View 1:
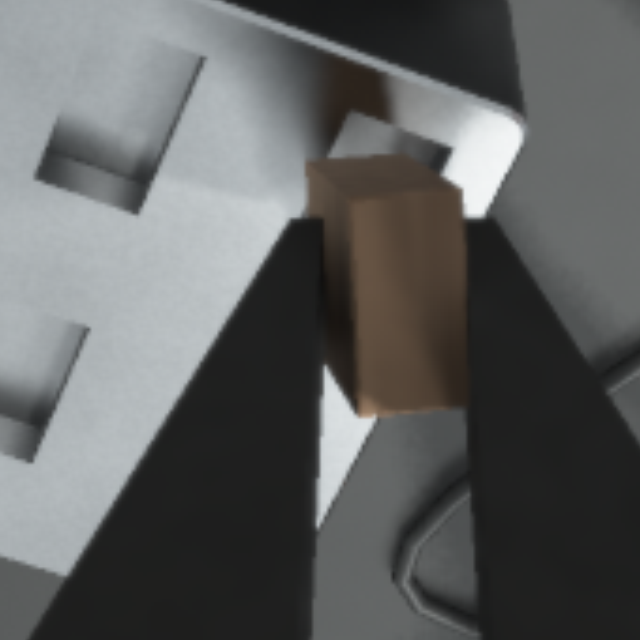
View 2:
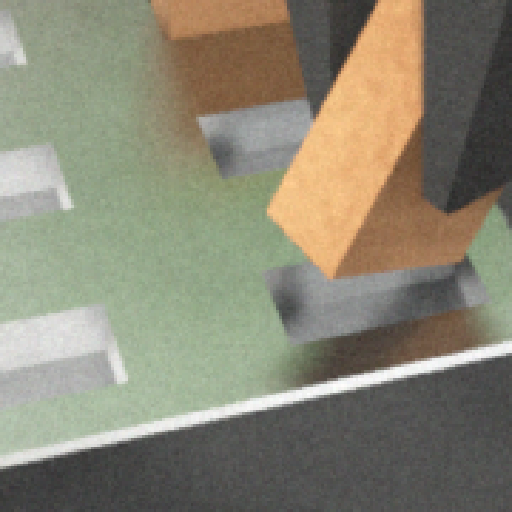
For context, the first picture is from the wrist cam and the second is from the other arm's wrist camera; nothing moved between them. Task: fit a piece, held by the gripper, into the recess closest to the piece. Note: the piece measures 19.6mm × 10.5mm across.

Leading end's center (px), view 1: (358, 249)
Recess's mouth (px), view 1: (364, 207)
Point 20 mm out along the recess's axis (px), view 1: (362, 320)
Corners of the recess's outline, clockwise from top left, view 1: (350, 110), (455, 148), (378, 299), (277, 264)
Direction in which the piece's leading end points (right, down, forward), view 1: [-0.17, -0.01, 0.98]
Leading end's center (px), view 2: (364, 240)
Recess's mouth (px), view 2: (376, 286)
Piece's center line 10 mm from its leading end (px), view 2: (408, 160)
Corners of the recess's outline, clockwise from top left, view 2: (260, 271), (455, 231), (492, 301), (291, 345)
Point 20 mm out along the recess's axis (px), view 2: (377, 127)
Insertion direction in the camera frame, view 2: [-0.06, 0.86, 0.51]
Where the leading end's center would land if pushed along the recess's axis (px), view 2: (364, 288)
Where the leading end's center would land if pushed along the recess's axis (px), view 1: (359, 216)

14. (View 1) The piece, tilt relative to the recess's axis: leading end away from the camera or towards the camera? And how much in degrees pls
Away, 25 deg

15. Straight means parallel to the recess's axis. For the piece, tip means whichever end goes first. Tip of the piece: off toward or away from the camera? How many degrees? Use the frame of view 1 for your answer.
Away, 25°

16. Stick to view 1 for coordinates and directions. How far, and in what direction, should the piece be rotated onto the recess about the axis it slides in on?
23 degrees clockwise

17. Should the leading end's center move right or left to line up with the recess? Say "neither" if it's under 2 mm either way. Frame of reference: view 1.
neither

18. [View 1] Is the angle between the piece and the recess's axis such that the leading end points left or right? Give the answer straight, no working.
Left

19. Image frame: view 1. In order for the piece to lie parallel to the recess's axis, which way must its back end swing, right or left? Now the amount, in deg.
Left, 10 deg

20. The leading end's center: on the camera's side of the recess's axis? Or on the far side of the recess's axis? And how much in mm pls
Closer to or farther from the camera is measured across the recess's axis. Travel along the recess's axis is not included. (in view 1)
Far side, 1.1 mm
